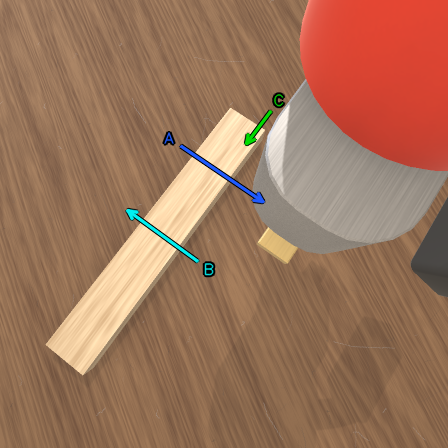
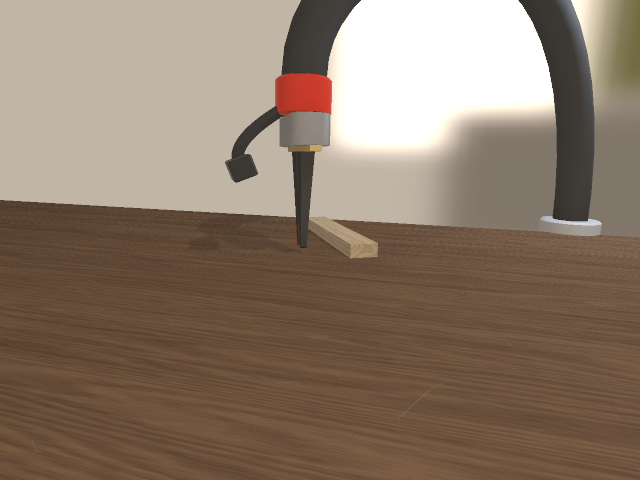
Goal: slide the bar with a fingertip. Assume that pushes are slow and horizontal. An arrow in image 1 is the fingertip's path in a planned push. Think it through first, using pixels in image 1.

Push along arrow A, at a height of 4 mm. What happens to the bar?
Center of mass: (165, 231)
Path: (181, 146) to (262, 201)
Looking along the push, its line passes 65 mm left of the center of mass.
Pushing on the left turns it clockwise.
Answer: It slides, and turns clockwise by about 30° (seen from above).
